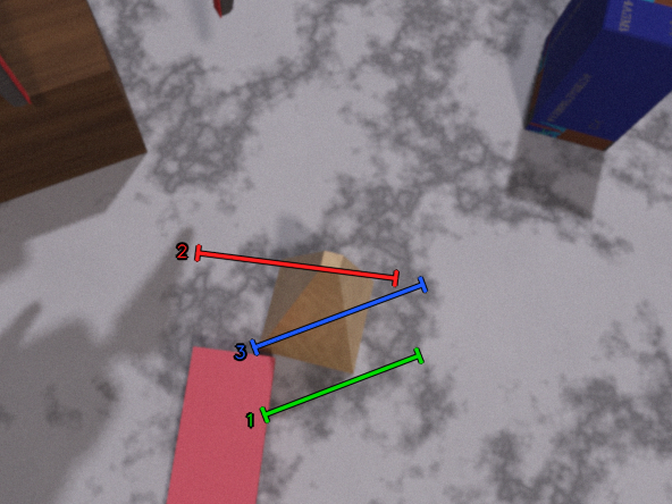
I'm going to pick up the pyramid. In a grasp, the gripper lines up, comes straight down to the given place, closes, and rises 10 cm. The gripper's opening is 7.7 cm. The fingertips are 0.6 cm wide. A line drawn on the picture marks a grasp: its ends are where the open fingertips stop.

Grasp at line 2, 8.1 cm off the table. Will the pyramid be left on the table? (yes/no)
no
